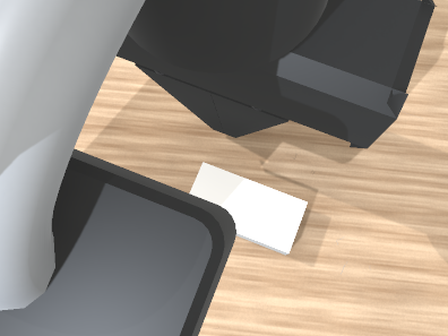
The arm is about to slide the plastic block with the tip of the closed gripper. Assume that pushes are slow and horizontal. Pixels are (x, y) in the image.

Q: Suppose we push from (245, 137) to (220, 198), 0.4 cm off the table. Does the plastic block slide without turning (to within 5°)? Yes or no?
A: No
